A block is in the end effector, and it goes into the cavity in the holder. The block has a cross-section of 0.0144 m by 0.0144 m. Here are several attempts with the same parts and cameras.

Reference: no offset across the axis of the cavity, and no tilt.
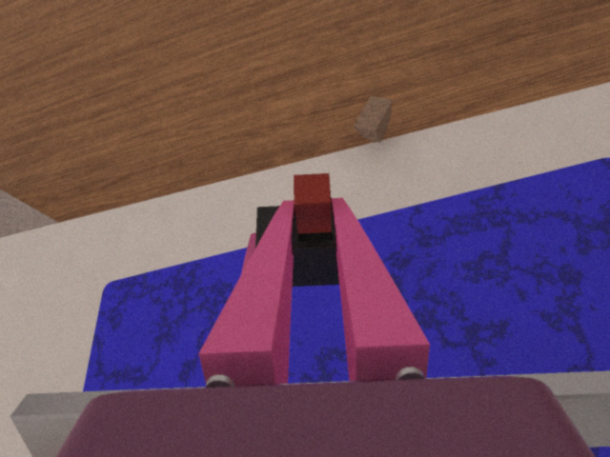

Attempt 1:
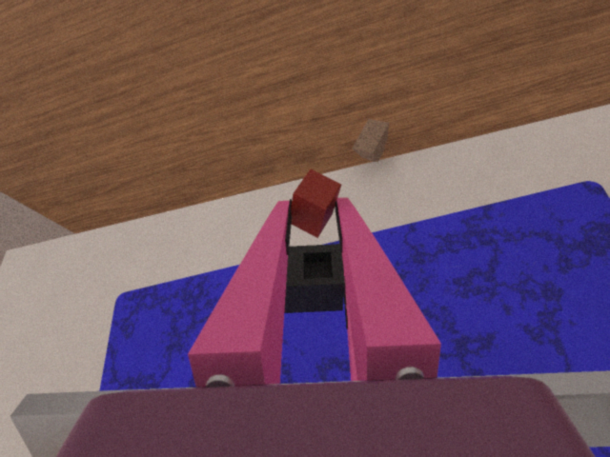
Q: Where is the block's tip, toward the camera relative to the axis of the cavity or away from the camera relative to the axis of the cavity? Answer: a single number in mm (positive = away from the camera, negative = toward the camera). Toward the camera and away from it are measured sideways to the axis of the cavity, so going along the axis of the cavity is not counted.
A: +2.0
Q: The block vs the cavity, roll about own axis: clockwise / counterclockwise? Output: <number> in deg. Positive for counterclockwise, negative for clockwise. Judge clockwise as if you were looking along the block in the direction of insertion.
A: -29.8
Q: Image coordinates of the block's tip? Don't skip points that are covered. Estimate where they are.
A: (310, 219)
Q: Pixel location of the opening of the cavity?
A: (317, 265)
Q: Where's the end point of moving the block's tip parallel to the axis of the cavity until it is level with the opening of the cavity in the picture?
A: (314, 262)

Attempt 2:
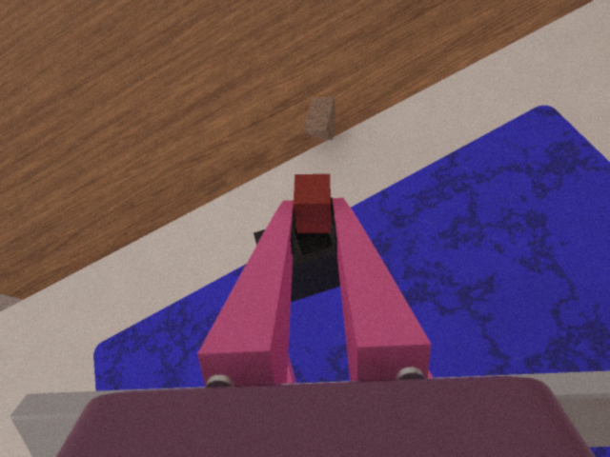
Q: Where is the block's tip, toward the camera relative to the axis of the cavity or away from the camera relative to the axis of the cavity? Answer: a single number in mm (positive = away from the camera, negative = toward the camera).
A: +0.3
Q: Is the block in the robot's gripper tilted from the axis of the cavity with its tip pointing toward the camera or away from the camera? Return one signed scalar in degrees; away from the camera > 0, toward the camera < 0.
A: -0.2
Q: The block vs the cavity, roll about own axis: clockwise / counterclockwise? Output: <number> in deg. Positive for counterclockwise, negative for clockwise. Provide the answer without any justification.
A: -18.1
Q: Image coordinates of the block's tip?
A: (314, 219)
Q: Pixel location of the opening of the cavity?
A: (313, 237)
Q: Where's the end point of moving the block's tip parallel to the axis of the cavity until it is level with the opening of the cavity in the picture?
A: (317, 235)

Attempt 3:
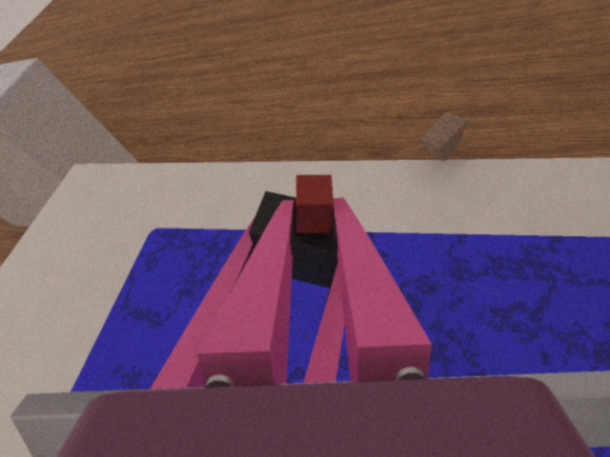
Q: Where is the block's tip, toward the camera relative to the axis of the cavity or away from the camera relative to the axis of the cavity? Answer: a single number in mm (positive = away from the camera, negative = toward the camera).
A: 0.0
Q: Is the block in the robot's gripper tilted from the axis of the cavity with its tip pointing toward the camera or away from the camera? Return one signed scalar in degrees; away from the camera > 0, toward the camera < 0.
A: +1.6
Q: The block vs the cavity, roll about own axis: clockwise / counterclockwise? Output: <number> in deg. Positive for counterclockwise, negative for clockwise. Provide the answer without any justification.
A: +17.6
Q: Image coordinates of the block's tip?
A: (312, 218)
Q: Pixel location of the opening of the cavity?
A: (312, 224)
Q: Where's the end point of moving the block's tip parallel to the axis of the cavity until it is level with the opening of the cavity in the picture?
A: (312, 223)

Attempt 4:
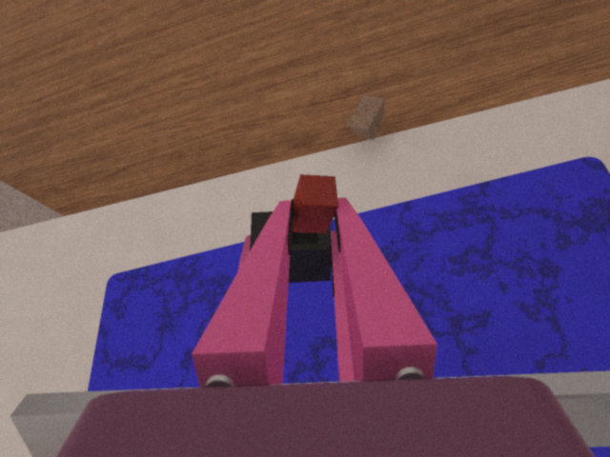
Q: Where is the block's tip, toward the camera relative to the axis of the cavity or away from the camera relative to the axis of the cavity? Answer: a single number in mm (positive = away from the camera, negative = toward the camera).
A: -8.6
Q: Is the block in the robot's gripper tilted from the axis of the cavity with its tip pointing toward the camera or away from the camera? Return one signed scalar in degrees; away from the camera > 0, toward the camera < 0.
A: +1.7
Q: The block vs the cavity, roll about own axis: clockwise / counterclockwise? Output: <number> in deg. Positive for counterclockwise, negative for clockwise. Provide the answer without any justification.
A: +1.8
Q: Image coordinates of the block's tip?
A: (308, 218)
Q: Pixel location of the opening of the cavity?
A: (302, 230)
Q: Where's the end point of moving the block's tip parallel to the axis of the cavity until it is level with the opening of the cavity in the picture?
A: (311, 244)

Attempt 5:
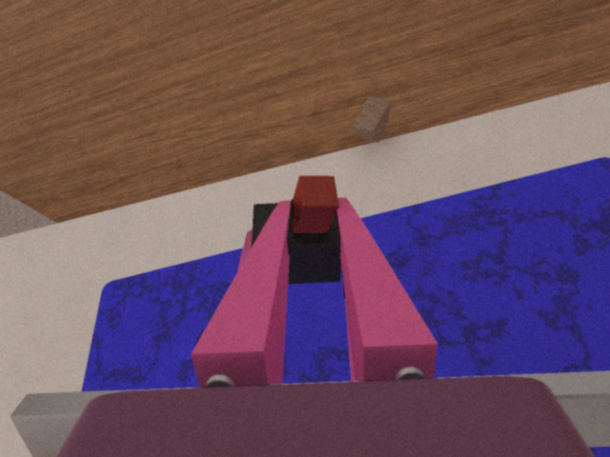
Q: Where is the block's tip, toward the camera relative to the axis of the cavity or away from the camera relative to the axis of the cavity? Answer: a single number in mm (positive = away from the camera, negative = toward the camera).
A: -1.5
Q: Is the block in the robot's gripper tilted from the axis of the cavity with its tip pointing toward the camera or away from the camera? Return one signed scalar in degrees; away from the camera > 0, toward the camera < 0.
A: +4.2
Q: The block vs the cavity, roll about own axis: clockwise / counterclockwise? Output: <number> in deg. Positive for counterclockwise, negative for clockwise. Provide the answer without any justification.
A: +4.9
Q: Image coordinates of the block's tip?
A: (308, 218)
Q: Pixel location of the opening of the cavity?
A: (310, 223)
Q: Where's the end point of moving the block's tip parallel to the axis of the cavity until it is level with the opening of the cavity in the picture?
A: (309, 226)

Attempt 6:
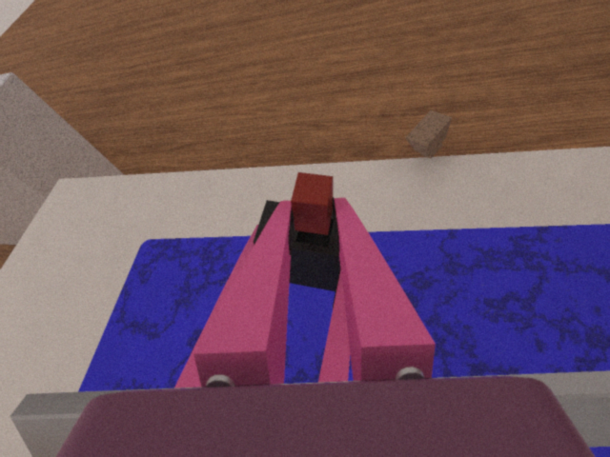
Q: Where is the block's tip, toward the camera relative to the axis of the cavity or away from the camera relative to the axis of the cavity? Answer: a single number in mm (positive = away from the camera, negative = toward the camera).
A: 0.0
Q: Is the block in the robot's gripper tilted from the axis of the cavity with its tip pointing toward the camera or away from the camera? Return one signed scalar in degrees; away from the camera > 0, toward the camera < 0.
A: 0.0
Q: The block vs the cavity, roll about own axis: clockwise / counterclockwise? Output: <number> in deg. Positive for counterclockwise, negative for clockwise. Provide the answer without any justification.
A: +1.5
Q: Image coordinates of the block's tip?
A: (314, 219)
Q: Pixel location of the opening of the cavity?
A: (315, 230)
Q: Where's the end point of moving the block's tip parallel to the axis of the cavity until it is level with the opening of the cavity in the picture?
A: (315, 230)

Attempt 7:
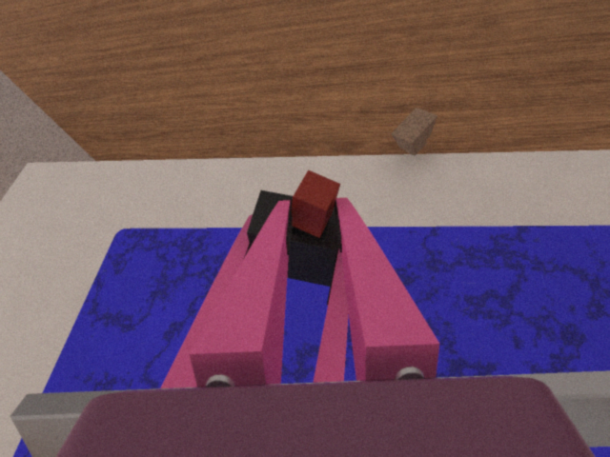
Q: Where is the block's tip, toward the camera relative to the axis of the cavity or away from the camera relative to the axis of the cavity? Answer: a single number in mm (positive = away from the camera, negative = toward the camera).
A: -0.1
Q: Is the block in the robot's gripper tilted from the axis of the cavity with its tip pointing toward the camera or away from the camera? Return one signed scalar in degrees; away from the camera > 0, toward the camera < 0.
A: +0.7
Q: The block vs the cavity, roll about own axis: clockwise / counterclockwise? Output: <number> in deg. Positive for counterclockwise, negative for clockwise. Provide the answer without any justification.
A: -12.6
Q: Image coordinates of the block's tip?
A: (311, 218)
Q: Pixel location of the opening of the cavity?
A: (311, 222)
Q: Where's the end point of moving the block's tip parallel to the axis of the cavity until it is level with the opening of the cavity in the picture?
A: (311, 222)
